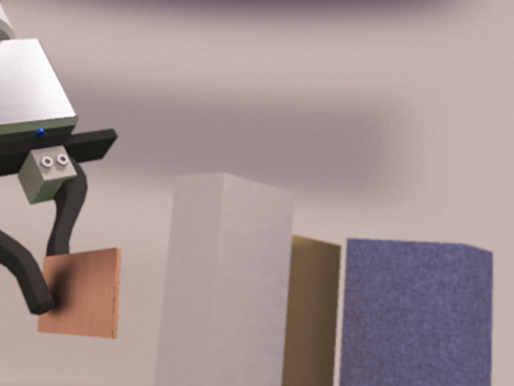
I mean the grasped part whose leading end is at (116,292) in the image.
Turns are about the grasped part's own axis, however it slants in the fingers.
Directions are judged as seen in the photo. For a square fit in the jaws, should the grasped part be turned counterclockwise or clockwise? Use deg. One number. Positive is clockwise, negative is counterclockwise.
-20

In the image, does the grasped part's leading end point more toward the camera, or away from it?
Toward

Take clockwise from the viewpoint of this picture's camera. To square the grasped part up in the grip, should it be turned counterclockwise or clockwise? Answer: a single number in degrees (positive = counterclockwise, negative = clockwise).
20

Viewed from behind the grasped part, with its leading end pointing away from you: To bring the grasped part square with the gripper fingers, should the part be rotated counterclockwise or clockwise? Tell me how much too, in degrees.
Clockwise, 20°

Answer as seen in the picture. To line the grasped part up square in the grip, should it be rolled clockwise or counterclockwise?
Counterclockwise
